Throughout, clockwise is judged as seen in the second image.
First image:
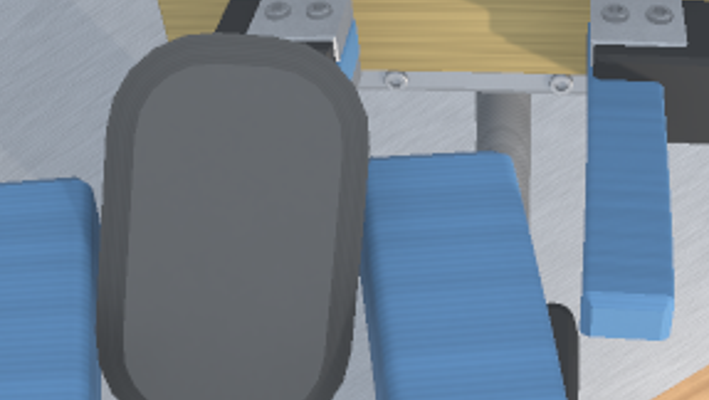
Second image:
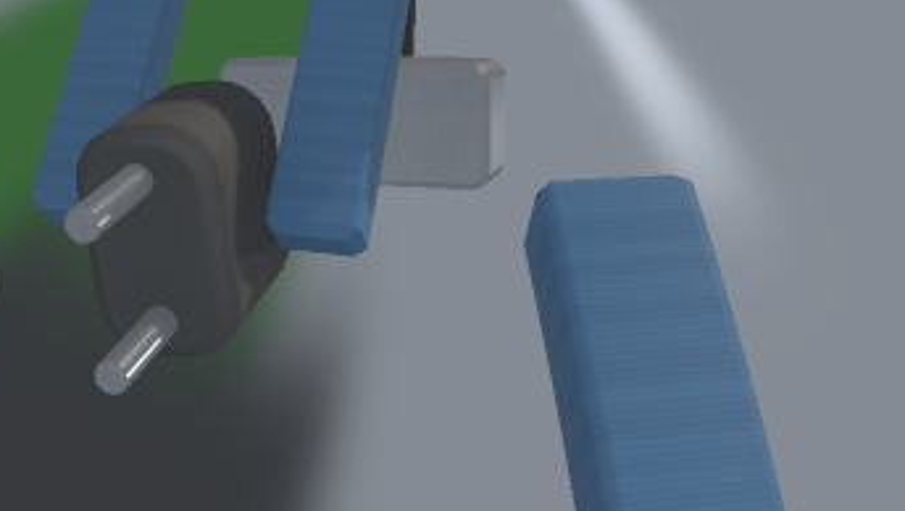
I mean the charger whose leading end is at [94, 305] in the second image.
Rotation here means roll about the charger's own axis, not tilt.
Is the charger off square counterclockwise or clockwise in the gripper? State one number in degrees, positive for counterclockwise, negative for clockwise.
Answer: 8

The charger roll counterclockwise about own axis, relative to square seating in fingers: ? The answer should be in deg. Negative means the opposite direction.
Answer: 8
